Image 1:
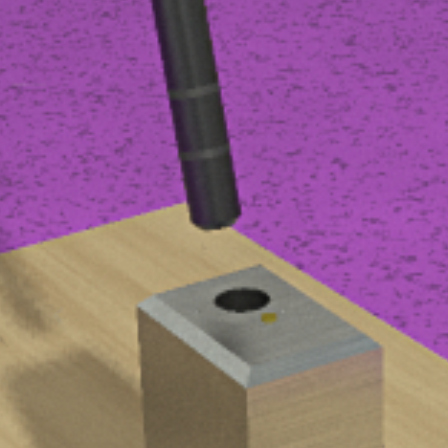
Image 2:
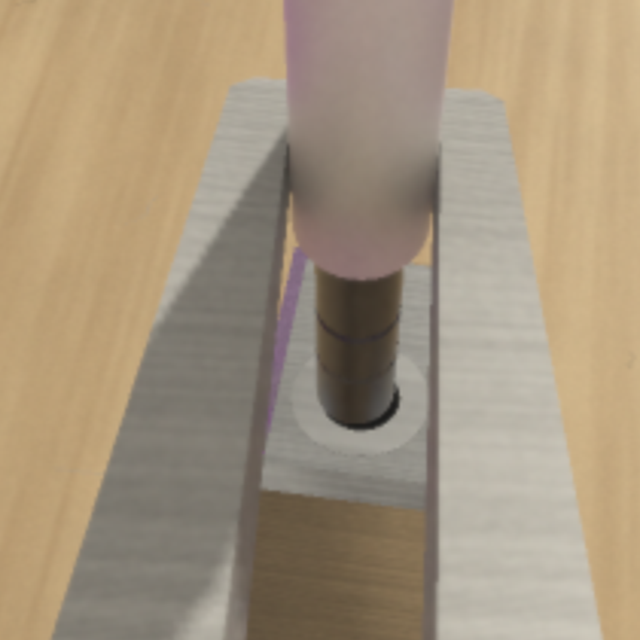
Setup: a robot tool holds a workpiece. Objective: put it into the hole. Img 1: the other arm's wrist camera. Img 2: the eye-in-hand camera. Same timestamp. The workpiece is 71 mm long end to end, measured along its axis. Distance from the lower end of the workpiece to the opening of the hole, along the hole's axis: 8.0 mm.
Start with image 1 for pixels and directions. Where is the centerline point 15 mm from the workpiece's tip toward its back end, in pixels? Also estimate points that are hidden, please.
(196, 105)

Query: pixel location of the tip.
(217, 225)

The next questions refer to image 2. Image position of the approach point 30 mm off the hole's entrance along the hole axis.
(373, 160)

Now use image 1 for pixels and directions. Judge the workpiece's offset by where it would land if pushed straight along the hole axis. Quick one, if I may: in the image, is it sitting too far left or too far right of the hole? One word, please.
left

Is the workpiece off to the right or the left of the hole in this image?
The left

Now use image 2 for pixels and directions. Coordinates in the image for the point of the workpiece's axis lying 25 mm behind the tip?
(360, 250)

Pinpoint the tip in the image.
(355, 391)

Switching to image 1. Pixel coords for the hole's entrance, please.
(242, 300)

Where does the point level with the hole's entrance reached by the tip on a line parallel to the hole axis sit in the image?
(220, 285)

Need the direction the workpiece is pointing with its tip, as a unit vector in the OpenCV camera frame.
[0.18, 0.95, 0.25]

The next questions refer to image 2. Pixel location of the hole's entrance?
(360, 397)

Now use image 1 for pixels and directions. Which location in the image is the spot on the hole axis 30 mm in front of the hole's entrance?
(233, 65)

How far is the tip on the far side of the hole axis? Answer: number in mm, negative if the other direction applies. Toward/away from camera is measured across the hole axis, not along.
+5

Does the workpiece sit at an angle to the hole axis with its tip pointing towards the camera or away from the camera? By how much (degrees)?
11° towards

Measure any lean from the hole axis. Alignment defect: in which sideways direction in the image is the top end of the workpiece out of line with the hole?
Left

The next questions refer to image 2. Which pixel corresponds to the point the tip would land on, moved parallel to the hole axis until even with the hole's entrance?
(352, 448)

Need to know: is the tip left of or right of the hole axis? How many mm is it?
0 mm

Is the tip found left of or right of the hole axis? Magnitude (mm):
0 mm
